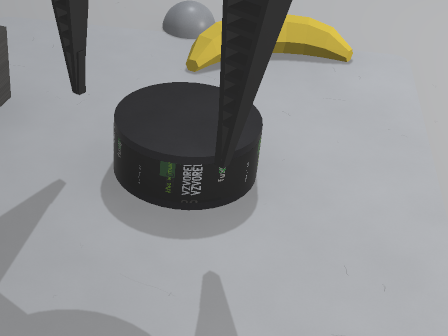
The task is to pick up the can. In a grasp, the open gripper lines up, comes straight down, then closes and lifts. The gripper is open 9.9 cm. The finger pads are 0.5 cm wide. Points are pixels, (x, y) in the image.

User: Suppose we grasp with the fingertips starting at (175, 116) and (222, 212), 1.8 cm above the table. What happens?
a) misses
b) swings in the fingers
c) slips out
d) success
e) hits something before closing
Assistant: e
